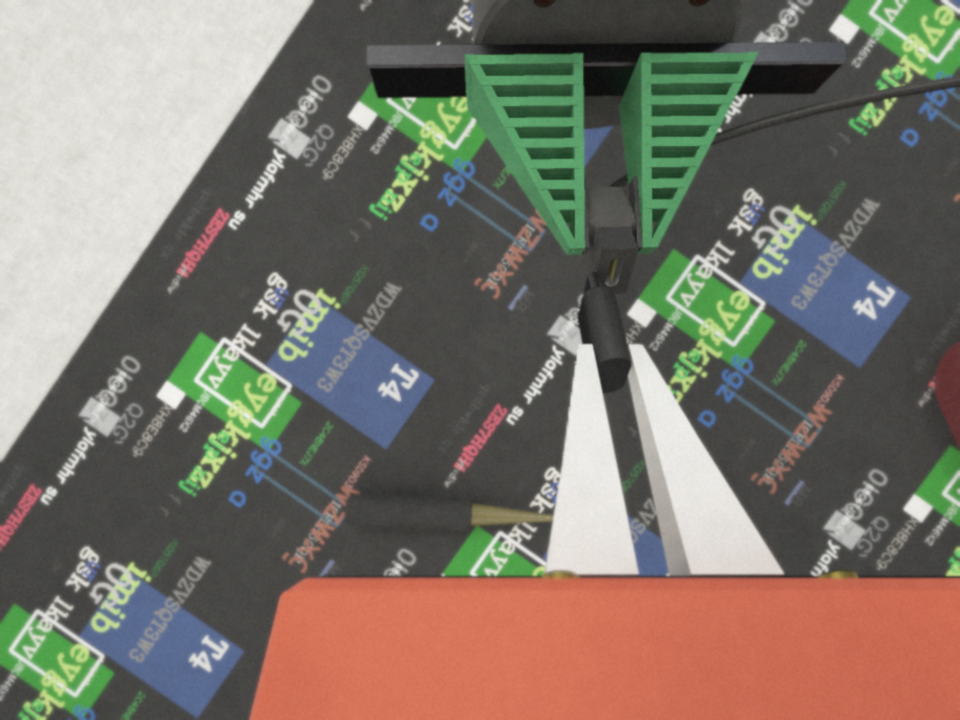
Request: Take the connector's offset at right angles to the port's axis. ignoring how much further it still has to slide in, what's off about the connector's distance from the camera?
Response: it's too far
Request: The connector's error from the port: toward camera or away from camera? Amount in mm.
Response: Away from camera, 1.2 mm.
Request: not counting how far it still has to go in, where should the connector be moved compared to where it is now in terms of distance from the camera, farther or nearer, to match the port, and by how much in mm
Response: nearer, 1.2 mm
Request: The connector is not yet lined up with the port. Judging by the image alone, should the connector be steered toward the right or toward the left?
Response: Toward the right
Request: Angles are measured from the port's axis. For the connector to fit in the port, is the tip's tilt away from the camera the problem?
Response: No
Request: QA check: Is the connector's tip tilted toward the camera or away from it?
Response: The tip is tilted 4° toward the camera.
